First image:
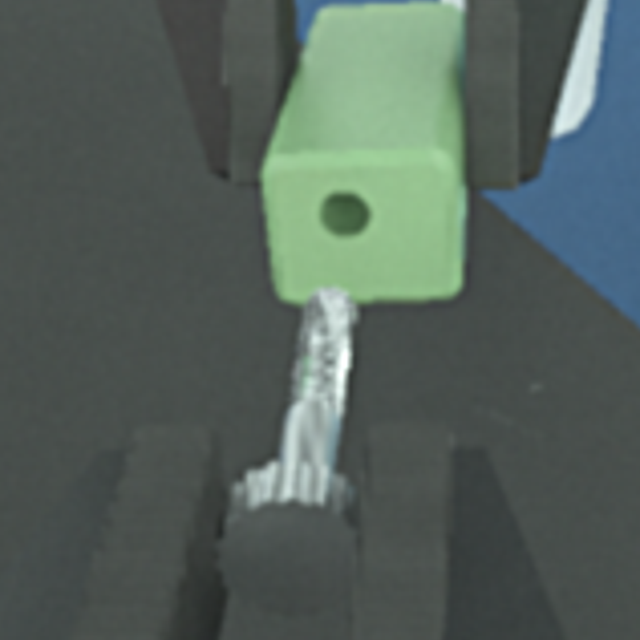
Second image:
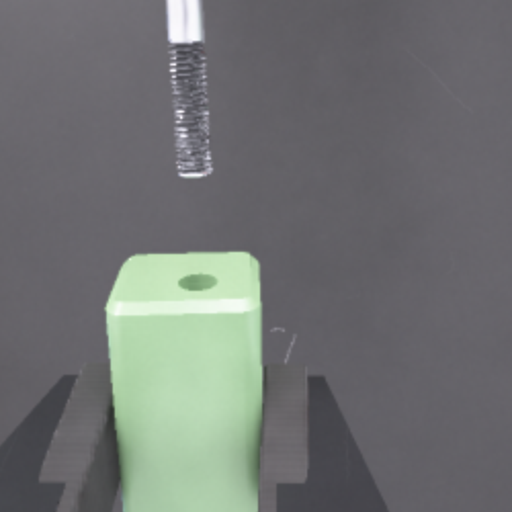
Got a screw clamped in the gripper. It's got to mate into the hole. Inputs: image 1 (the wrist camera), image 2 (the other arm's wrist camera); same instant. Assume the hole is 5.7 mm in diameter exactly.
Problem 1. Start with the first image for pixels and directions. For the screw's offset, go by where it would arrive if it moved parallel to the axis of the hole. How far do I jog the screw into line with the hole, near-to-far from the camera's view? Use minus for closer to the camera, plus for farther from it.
-2.1 mm
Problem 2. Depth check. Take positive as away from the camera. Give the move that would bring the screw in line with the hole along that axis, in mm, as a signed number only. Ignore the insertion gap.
-2.1
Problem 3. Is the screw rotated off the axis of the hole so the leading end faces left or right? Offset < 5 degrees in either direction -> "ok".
ok
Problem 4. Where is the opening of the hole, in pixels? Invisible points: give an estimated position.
(344, 214)
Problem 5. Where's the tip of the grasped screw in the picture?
(330, 307)
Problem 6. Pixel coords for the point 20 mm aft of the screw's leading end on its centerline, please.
(310, 434)
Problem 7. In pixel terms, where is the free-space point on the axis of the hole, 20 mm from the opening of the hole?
(324, 311)
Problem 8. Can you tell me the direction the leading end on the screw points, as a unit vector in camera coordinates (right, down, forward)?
[0.00, -0.40, 0.92]
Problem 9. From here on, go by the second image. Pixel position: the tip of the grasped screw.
(194, 173)
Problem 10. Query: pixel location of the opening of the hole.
(197, 282)
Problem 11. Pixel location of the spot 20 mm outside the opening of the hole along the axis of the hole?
(192, 147)
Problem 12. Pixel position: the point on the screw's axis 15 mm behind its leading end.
(188, 65)
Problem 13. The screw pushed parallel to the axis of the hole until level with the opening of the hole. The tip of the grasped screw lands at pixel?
(198, 275)
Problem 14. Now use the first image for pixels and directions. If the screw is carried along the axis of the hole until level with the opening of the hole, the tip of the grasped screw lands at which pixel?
(345, 231)
